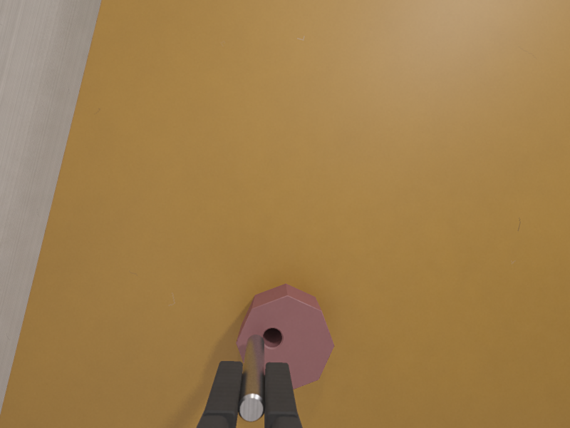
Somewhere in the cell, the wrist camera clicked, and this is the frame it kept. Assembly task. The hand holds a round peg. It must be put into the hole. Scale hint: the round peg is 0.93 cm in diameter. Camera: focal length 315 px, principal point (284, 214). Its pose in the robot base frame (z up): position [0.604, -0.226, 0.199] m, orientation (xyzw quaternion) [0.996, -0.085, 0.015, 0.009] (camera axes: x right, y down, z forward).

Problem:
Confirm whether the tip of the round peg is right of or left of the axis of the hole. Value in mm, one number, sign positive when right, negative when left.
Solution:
-8.8
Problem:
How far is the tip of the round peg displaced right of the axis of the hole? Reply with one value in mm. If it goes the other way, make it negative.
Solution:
-8.8
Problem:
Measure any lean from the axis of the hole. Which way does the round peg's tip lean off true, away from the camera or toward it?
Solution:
Away
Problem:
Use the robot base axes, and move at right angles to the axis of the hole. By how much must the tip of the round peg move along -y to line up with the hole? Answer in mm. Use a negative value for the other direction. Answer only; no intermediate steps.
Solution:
1.9
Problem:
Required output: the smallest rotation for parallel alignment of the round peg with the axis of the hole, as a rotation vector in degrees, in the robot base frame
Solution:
[3, -3, 0]
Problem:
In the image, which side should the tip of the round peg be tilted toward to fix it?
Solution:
Right
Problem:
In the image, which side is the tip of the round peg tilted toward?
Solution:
Left
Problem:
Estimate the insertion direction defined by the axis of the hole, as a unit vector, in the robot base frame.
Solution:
[0.00, 0.00, -1.00]
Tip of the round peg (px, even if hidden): (255, 342)
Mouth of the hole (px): (272, 338)
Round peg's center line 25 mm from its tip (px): (254, 363)
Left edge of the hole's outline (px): (262, 337)
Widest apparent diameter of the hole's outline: 20 px
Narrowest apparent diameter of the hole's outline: 19 px
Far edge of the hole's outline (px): (271, 348)
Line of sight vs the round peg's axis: 20°
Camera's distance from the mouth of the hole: 18.5 cm
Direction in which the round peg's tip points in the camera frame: [-0.07, 0.04, 1.00]
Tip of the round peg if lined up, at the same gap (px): (272, 343)
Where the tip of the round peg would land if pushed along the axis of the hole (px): (256, 337)
